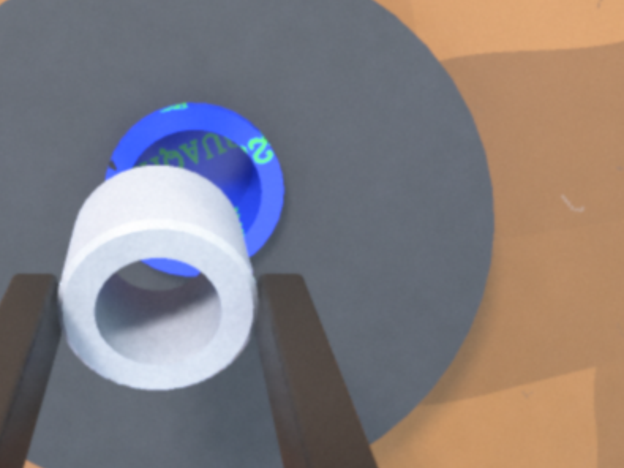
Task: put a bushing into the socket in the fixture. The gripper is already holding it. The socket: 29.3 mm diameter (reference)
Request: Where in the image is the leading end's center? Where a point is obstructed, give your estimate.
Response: (157,244)
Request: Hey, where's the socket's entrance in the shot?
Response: (193,195)
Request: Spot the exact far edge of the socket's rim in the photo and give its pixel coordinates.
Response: (194,257)
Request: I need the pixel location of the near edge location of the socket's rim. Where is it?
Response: (193,129)
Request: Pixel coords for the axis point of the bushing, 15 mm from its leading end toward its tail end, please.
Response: (158,290)
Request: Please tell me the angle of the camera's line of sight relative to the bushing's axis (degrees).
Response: 27
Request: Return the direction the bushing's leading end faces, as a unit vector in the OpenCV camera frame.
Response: [-0.02, -0.44, 0.90]
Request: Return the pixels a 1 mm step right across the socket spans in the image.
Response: 4.6
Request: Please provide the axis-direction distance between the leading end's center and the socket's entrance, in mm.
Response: 31
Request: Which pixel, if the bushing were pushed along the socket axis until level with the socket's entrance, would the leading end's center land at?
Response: (160,185)
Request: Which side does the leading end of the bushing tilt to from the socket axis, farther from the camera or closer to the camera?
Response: Closer
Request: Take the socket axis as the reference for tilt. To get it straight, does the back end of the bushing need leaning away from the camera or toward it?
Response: Toward the camera
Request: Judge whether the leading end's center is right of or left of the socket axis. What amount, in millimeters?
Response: 7 mm left
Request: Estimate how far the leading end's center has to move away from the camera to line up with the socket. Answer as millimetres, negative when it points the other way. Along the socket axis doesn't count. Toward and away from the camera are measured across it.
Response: 3
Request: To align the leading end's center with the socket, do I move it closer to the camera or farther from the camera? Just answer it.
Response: Farther
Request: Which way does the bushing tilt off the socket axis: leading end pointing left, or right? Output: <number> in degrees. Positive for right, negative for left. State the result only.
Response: -1
